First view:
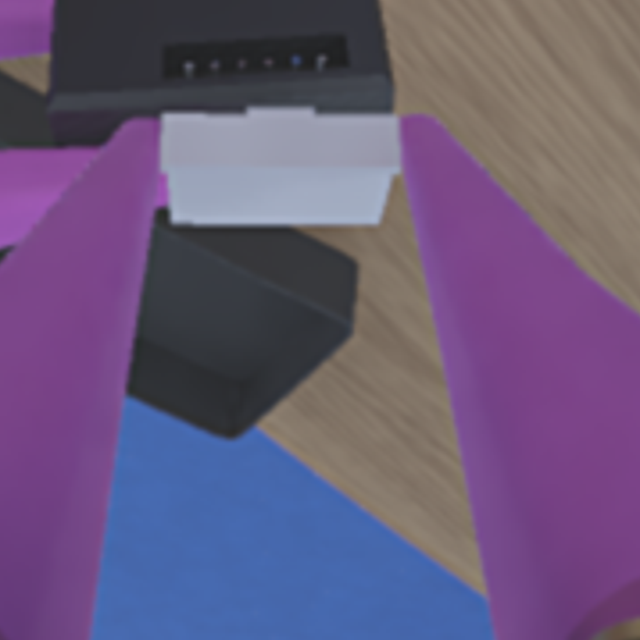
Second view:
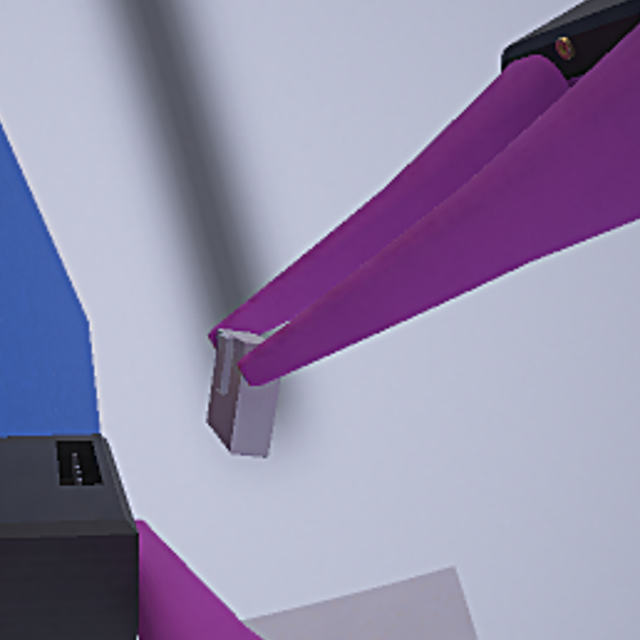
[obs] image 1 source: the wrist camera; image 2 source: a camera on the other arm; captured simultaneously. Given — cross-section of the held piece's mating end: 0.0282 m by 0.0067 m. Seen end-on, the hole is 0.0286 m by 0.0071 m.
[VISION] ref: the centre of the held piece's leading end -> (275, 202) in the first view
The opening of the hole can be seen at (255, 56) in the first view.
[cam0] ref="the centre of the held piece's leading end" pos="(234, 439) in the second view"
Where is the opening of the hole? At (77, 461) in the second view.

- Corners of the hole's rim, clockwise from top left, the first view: (162, 44), (345, 32), (350, 67), (163, 79)
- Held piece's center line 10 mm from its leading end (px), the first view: (278, 171)
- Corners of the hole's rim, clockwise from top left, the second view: (55, 441), (92, 440), (103, 484), (60, 486)
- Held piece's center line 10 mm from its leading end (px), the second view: (242, 385)
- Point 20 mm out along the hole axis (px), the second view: (75, 350)
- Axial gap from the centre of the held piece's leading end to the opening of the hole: 2.6 mm
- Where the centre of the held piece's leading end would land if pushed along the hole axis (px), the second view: (234, 453)
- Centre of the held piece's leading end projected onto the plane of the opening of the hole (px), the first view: (275, 212)

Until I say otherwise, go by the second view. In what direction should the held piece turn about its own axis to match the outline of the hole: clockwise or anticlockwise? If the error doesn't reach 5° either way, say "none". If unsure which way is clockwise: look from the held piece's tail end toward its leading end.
none

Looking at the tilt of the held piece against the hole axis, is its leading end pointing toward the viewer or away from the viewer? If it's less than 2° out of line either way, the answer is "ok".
Toward

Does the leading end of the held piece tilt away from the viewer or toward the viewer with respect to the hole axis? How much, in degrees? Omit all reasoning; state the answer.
4° toward

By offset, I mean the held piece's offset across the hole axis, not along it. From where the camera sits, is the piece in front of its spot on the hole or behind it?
behind

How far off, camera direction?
5.0 mm too far from the camera.

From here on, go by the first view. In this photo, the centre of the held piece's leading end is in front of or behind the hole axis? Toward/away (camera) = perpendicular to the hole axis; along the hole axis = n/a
In front

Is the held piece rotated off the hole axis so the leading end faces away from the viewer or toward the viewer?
Away

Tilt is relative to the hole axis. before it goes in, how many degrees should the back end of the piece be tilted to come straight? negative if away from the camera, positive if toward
-8°
